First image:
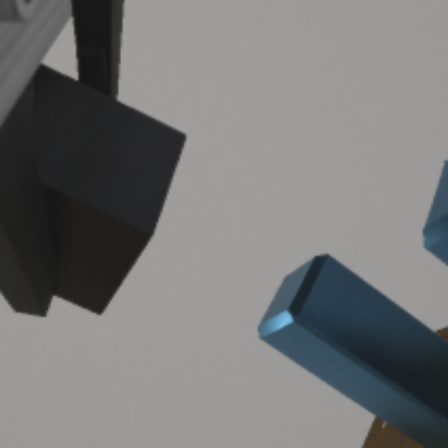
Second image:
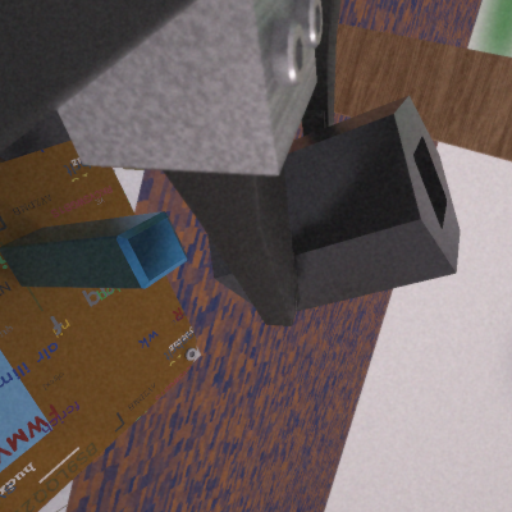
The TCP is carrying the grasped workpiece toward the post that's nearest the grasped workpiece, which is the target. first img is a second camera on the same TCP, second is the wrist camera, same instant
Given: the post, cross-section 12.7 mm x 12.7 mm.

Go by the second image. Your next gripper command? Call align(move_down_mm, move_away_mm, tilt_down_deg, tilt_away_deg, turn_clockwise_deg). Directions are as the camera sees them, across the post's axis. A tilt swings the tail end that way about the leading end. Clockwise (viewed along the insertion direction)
align(1.2, -4.2, 12, -11, 1)
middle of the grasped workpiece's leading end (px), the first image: [136, 219]
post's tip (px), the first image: [286, 292]
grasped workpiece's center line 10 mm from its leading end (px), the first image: [75, 190]
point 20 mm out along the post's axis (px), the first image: [179, 216]
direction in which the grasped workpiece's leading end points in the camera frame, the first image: [0.89, 0.43, 0.16]
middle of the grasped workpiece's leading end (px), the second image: [255, 236]
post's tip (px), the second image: [158, 248]
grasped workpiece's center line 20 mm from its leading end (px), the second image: [346, 207]
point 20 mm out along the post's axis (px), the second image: [221, 245]
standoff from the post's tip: 25.0 mm
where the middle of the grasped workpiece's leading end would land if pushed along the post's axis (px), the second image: [175, 241]
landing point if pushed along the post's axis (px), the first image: [272, 315]
